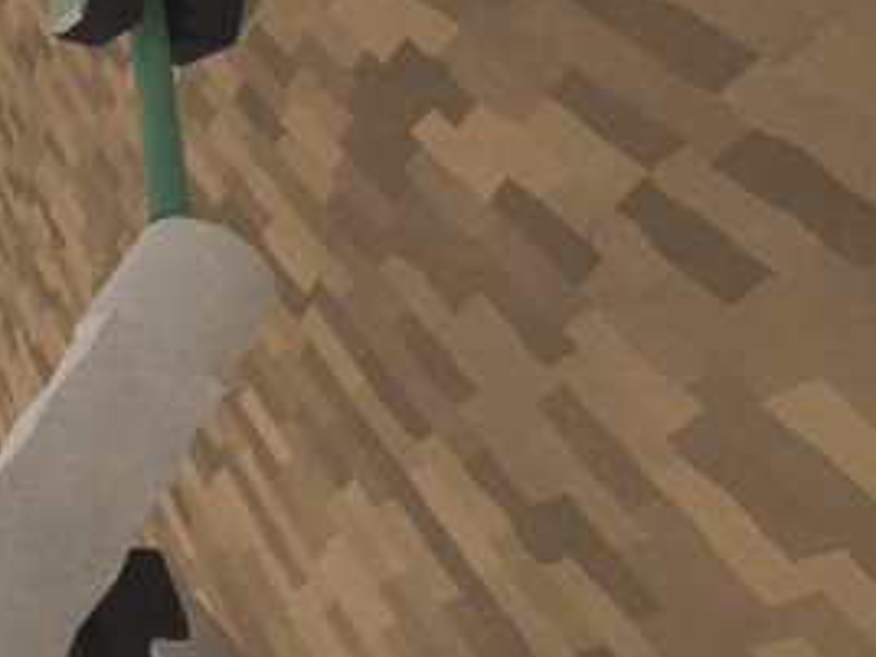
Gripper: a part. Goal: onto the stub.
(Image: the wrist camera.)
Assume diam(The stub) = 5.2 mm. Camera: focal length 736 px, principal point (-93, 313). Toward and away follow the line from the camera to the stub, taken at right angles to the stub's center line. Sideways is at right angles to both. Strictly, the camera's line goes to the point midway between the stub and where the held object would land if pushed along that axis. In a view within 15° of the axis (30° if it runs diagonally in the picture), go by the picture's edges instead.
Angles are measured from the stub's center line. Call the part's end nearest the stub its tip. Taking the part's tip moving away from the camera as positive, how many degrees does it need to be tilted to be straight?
-16°
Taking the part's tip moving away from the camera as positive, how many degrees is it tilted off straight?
16°
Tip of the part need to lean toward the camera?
Yes
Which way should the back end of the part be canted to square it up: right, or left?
It should be canted right.
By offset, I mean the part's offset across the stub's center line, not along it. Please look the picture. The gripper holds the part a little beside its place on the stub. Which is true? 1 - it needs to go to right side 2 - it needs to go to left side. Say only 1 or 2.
2
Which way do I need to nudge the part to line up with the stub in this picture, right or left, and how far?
Left, 3.3 mm
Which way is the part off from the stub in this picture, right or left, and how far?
Right, 3.3 mm
